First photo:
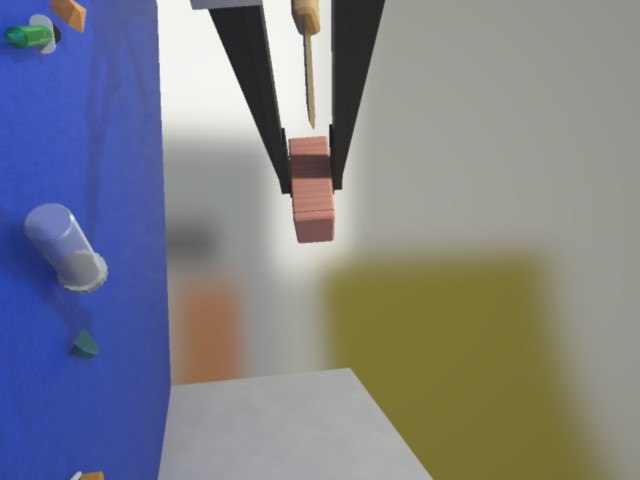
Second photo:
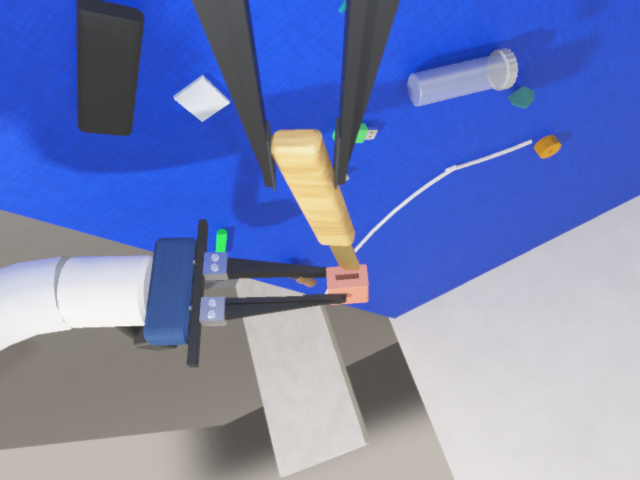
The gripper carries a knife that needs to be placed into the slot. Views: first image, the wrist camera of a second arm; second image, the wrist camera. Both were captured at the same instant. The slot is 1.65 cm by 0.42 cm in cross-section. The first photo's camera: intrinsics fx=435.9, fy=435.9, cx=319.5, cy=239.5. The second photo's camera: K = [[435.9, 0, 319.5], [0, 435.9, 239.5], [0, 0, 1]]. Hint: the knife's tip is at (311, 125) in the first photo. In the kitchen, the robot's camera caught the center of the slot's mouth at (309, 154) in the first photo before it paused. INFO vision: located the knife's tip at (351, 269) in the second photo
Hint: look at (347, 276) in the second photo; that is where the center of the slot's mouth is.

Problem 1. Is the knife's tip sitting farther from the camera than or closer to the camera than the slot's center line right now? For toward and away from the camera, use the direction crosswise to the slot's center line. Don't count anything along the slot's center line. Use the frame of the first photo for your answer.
farther
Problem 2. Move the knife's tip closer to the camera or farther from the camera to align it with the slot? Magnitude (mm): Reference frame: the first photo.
3.4 mm closer
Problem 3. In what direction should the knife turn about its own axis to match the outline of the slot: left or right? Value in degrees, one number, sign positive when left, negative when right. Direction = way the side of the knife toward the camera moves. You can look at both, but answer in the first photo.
-12
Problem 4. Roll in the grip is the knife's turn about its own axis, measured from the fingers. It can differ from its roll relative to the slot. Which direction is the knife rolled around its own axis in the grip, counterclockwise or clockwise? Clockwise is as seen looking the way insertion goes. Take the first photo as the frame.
clockwise
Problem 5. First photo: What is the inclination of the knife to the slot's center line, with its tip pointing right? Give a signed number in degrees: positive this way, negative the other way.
-2
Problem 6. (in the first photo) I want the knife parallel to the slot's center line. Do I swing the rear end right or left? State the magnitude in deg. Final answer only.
2° left
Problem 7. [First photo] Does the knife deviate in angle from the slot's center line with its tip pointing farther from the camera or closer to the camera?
farther
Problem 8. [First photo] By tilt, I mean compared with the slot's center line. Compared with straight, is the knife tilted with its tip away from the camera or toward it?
It's tilted with its tip away from the camera.
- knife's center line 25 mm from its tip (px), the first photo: (309, 77)
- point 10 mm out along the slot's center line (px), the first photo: (307, 135)
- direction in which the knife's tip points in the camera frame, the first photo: [0.05, 0.98, -0.21]
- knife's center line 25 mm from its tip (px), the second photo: (345, 255)
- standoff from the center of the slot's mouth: 17.3 mm
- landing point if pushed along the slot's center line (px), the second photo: (352, 279)
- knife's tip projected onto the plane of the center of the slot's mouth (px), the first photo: (314, 158)
